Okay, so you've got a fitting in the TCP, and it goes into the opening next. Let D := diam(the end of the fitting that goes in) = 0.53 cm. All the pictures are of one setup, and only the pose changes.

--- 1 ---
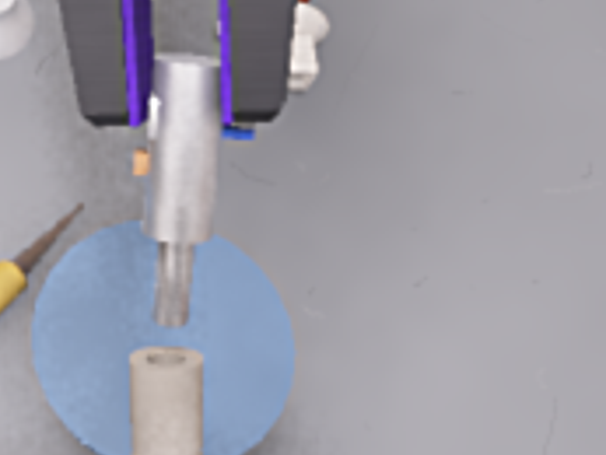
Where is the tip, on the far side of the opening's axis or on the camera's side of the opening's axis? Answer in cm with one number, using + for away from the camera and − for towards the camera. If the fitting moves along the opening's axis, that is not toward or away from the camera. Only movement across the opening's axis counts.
-0.2
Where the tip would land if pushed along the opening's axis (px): (170, 362)

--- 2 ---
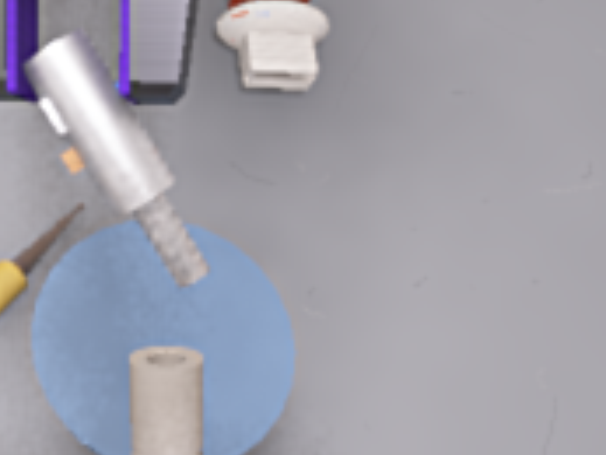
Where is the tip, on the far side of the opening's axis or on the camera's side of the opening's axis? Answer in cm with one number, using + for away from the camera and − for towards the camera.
-0.2
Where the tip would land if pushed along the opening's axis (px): (194, 362)

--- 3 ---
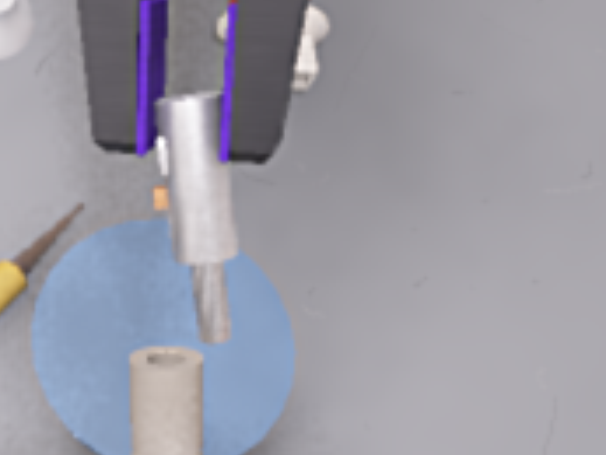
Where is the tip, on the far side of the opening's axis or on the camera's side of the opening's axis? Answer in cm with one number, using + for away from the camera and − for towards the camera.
0.8
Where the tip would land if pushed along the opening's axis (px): (215, 341)

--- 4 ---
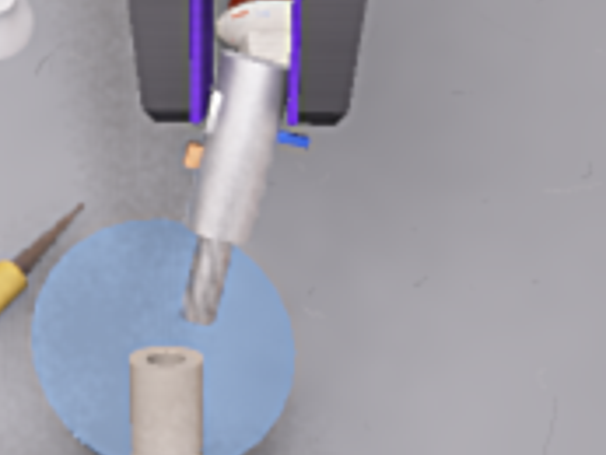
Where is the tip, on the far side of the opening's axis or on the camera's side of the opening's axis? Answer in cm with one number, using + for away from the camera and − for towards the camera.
-0.3
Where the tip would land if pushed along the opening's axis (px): (197, 364)

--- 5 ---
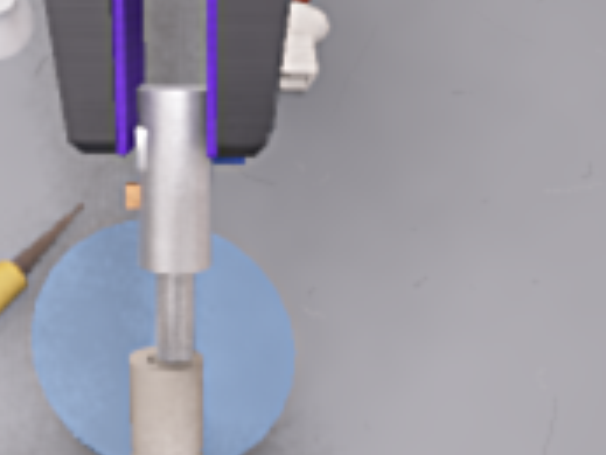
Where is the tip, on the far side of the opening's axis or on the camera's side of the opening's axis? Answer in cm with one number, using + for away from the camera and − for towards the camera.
-0.7
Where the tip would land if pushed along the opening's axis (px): (175, 376)

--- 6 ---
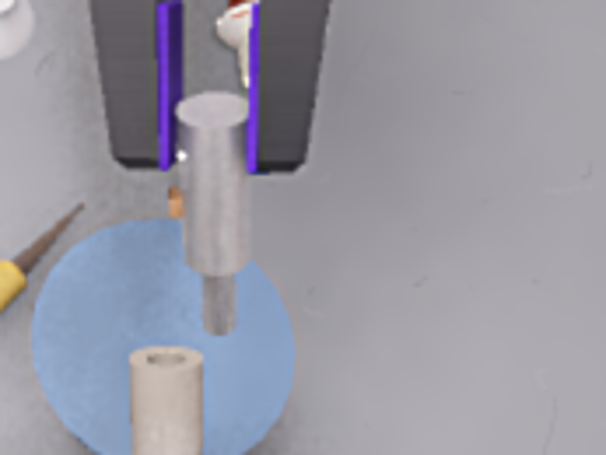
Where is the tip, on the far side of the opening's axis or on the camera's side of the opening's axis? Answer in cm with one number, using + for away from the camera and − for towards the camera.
0.8
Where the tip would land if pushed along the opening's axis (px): (219, 340)
